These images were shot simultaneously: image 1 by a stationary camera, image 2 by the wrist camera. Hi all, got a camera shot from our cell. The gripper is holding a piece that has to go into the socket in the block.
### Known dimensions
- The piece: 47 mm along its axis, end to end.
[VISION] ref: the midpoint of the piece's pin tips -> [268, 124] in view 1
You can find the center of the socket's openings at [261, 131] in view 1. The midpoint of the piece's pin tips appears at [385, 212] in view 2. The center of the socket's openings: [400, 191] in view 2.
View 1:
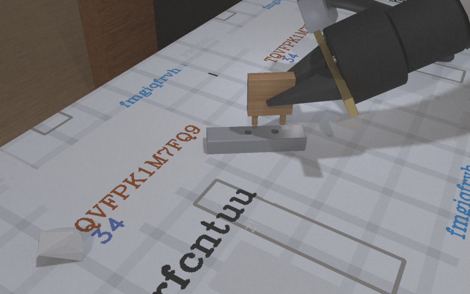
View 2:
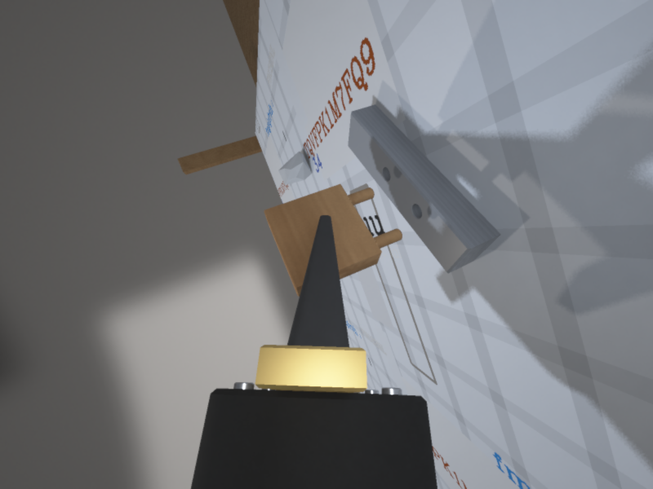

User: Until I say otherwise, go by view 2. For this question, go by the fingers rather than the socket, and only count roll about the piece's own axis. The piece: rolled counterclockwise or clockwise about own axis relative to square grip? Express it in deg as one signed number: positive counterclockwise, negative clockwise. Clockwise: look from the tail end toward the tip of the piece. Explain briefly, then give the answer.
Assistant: Across its tip, its midline runs from [369, 188] to [403, 238]
Square in the fingers, that would run from [369, 188] to [403, 238]
So it's rolled about 0°
Final answer: 0
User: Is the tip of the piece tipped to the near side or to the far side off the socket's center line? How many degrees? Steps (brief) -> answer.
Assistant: If it were straight, the piece would be seen about 63° from end-on
It's seen about 65° from end-on
Its tail end leans 65 - 63 = 2° to the far side, so its tip points to the near side
Final answer: 2° to the near side
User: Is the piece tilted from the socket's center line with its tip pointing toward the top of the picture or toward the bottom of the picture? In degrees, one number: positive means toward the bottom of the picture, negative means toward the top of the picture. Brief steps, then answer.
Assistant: Tip at [385, 212]
30 mm back along its center line: [320, 237]
If it were straight, that would be at [321, 238]
The difference has a component of 1.2 px toward the top of the picture
At about 2.51 px/mm, that's 1.2 / 2.51 = 0.5 mm
Its tail end leans asin(0.5 / 30) = 1° that way, so its tip points toward the bottom of the picture
Final answer: 1
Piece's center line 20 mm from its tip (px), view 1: [269, 104]
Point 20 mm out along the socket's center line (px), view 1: [263, 112]
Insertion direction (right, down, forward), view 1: [-0.03, 0.78, 0.63]
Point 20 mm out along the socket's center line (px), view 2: [359, 207]
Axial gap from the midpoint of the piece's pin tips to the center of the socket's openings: 9.8 mm
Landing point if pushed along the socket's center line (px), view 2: [404, 204]
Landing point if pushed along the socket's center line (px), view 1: [267, 133]
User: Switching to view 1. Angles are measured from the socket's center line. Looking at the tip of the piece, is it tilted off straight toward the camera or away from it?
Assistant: Away
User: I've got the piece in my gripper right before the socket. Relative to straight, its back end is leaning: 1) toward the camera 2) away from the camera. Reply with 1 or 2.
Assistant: 1
